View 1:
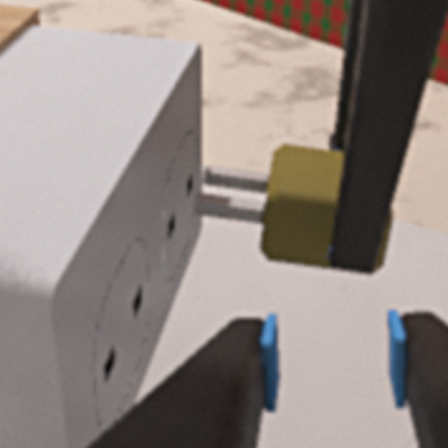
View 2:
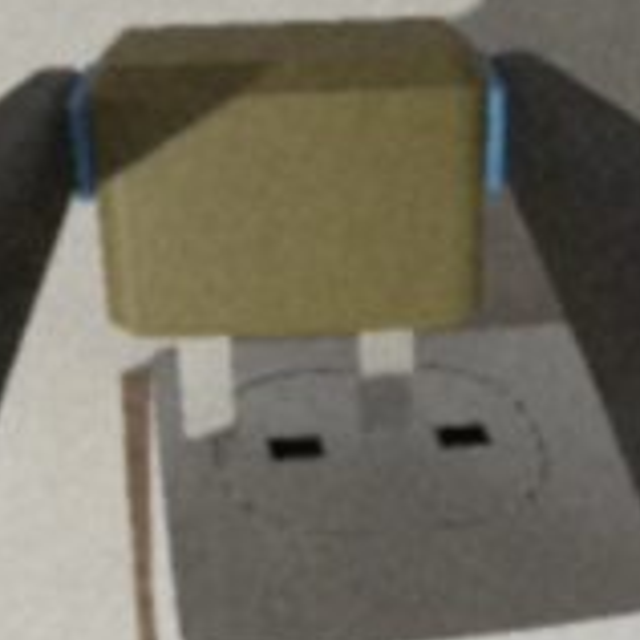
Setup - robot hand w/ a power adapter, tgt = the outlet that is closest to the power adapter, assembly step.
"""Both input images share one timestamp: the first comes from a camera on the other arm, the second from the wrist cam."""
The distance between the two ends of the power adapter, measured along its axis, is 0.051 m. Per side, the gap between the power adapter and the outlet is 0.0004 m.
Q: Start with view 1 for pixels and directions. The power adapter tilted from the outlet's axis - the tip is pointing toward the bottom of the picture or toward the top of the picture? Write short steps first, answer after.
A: Tip at (199, 188)
30 mm back along its center line: (308, 203)
If it were straight, that would be at (308, 200)
The difference has a component of 3.7 px toward the bottom of the picture
At about 3.62 px/mm, that's 3.7 / 3.62 = 1.0 mm
Its back end leans asin(1.0 / 30) = 2° that way, so its tip points toward the top of the picture
Answer: up
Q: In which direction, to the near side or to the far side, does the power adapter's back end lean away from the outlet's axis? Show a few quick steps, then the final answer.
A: If it were straight, the power adapter would be seen about 80° from end-on
It's seen about 86° from end-on
Its back end leans 86 - 80 = 6° to the far side, so its tip points to the near side
Answer: far side
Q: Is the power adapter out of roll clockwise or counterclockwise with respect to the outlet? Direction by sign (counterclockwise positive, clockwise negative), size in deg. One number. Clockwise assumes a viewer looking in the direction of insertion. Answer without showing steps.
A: -8
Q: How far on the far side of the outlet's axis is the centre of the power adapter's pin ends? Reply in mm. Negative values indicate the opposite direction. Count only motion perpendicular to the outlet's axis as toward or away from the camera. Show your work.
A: View 1: tip at (199, 188), outlet at (181, 204)
View 2: tip at (298, 428), outlet at (380, 442)
Let g be the gap along the axis, d the offset away from view 1's camera, and s the offset downward in view 1
s ≈ -5.0 mm
In view 1 it looks 4.6 mm out along the axis: 0.98 g + 0.19 d = 4.6
In view 2 it looks -10.5 mm across the axis (right is positive): -0.97 d + 0.24 s = -10.5
Solving: g = 2.8 mm, d = 9.6 mm
Answer: 9.6
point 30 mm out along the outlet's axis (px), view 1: (293, 217)
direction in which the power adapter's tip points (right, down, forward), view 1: [-0.99, -0.14, -0.08]
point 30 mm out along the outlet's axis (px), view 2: (401, 243)
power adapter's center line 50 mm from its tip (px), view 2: (285, 52)
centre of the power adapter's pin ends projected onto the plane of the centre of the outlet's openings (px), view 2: (297, 445)
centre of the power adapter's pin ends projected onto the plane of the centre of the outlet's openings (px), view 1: (189, 187)
